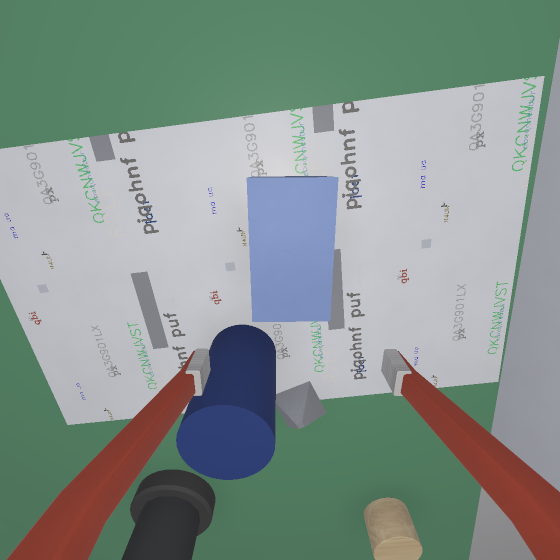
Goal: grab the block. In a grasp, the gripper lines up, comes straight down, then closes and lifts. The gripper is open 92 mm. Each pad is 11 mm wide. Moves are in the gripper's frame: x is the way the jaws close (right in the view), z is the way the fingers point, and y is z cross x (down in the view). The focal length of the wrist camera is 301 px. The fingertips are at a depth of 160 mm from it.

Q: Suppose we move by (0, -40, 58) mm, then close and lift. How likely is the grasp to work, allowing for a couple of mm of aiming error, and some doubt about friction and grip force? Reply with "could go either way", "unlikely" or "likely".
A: likely

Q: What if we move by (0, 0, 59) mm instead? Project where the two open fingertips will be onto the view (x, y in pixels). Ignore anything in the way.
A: (227, 311) and (355, 311)

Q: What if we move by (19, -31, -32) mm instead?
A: (233, 340) and (463, 340)

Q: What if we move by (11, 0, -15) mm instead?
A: (225, 378) and (414, 378)

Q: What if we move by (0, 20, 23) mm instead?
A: (219, 366) and (366, 366)

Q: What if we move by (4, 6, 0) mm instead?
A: (218, 368) and (388, 369)

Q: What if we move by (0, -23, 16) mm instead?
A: (212, 307) and (378, 308)

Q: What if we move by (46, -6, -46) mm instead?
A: (304, 415) and (542, 415)

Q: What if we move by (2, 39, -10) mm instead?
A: (215, 431) and (384, 431)
